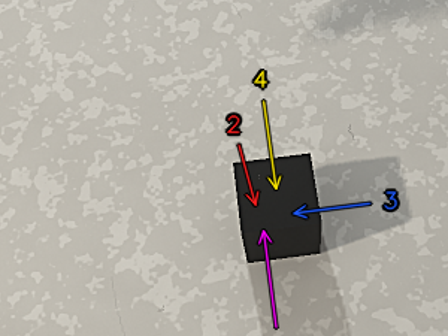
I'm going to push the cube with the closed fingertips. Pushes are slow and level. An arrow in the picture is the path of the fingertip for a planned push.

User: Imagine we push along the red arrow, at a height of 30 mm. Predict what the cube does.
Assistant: It slides, and turns counterclockwise by about 30° (seen from above).
